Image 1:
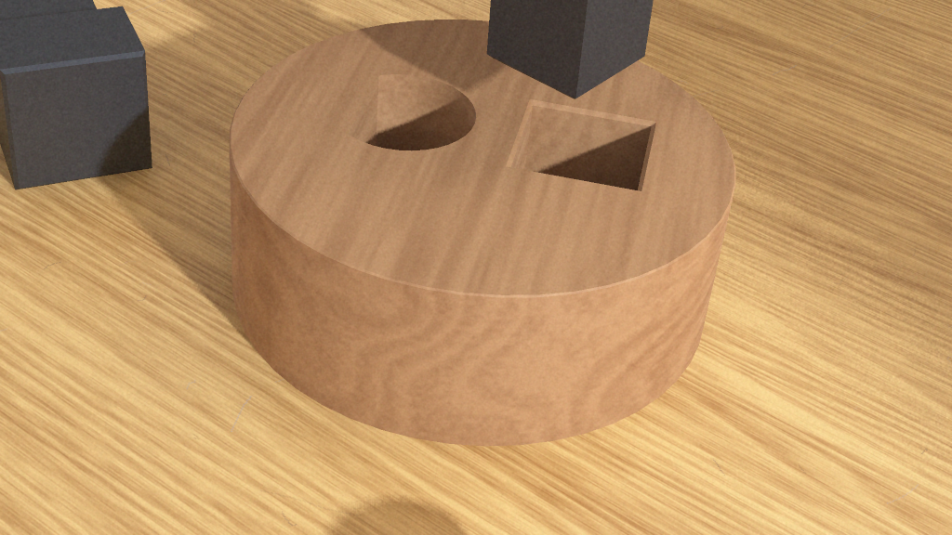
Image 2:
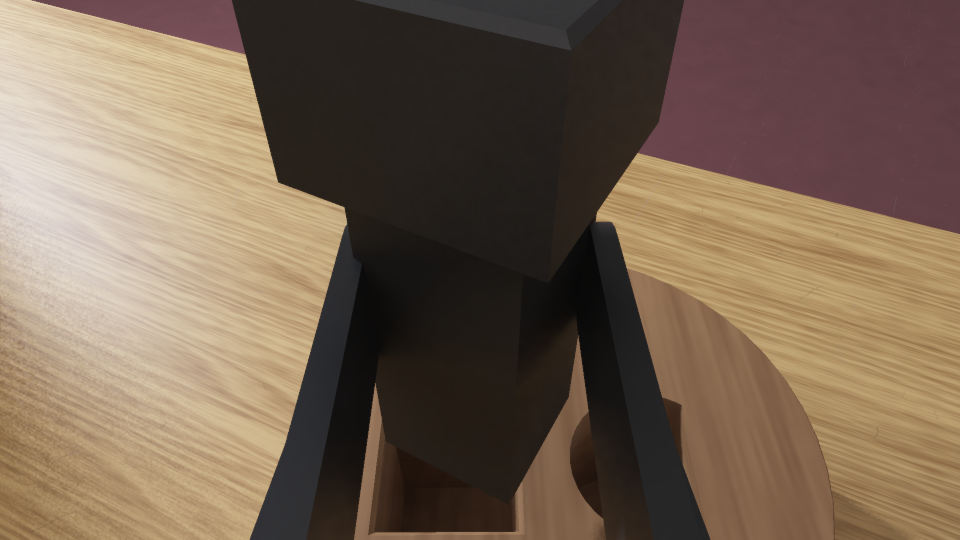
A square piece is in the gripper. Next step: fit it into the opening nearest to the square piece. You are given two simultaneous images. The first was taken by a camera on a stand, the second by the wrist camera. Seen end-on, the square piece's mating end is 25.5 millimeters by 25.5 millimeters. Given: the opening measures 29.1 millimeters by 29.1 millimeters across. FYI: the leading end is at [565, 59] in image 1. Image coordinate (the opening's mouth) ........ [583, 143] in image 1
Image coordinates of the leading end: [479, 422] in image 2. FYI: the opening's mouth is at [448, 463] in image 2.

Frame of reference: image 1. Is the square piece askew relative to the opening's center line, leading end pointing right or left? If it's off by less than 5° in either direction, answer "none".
none
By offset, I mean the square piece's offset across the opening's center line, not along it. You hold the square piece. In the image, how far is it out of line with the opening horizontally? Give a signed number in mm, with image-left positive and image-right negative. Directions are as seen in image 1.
+6.7 mm
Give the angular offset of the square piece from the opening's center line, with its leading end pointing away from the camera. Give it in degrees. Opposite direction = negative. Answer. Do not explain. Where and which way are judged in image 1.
2.2
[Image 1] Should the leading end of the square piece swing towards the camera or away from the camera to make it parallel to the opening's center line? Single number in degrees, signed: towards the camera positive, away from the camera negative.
2.2
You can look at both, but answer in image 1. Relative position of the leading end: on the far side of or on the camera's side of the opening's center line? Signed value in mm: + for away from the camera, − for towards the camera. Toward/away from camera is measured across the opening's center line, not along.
2.7
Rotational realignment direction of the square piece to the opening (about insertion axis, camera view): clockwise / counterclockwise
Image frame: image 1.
counterclockwise
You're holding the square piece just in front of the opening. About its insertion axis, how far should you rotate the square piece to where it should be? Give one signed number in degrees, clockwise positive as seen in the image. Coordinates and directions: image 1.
-29.0°
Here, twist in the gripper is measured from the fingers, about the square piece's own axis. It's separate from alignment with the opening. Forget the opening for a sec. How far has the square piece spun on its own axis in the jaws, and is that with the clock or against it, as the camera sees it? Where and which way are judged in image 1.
29.0 degrees with the clock
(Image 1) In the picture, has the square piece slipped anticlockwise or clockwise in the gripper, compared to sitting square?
clockwise
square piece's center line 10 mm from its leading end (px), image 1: [570, 21]
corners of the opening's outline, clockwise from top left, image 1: [533, 101], [652, 123], [637, 188], [510, 165]
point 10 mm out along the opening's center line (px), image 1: [588, 106]
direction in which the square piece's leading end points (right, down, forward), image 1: [-0.06, 0.77, 0.63]
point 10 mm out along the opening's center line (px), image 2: [446, 438]
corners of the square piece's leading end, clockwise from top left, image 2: [458, 358], [560, 402], [505, 499], [395, 442]
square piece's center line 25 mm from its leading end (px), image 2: [479, 335]
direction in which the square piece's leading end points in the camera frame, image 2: [0.00, 0.73, 0.68]
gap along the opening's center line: 19.7 mm
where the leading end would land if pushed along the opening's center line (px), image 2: [481, 472]
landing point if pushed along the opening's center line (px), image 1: [555, 133]
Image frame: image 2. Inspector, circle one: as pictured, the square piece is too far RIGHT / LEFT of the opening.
Right
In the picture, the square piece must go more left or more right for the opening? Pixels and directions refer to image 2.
More left
